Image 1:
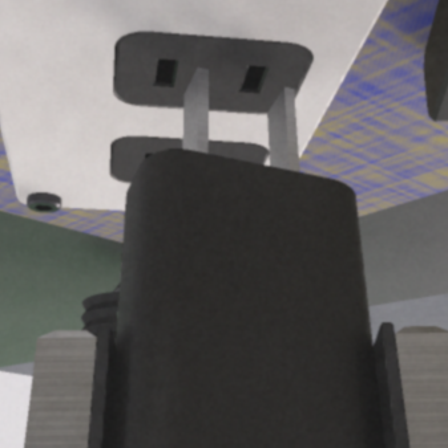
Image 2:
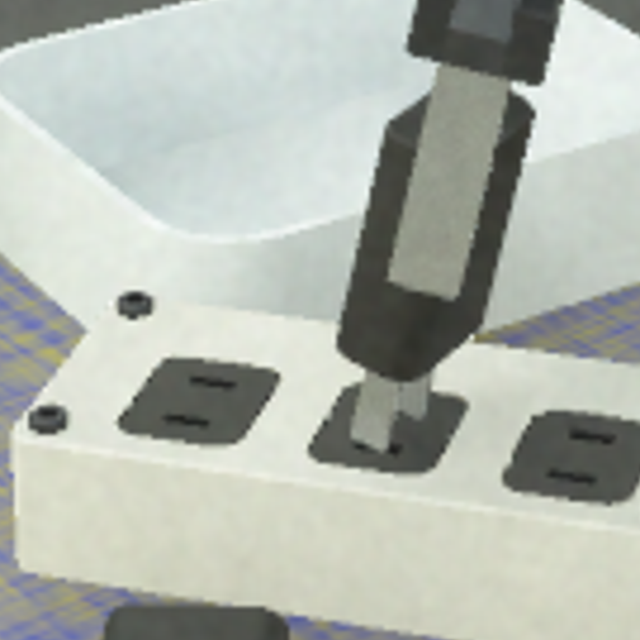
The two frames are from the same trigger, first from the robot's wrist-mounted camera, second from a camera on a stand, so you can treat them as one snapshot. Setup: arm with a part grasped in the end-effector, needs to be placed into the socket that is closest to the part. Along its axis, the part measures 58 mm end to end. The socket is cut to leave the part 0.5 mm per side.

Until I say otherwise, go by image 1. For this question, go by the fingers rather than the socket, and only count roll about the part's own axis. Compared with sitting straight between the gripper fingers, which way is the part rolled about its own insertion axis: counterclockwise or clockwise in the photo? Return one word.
clockwise
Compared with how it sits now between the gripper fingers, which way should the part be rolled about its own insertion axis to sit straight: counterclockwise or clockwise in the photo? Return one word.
counterclockwise
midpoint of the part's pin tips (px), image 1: (238, 90)
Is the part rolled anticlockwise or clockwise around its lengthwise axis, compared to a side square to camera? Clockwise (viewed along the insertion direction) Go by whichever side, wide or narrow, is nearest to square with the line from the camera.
clockwise
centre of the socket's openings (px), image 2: (388, 427)
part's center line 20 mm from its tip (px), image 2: (412, 323)
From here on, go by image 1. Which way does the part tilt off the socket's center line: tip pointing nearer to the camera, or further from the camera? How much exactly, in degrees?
further, 12°
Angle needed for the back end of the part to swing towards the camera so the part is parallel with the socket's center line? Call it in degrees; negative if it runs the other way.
-12
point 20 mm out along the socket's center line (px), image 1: (208, 208)
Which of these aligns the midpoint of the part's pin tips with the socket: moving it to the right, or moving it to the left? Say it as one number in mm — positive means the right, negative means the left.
-4.2
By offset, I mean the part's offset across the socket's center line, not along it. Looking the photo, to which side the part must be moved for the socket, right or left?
Left
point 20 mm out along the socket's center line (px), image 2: (388, 319)
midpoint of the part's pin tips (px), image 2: (387, 428)
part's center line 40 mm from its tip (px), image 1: (245, 357)
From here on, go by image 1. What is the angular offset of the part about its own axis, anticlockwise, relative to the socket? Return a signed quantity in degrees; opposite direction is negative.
-12
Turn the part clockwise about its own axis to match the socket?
no
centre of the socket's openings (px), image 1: (209, 76)
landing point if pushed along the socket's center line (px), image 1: (238, 75)
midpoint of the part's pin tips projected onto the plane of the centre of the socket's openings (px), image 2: (387, 440)
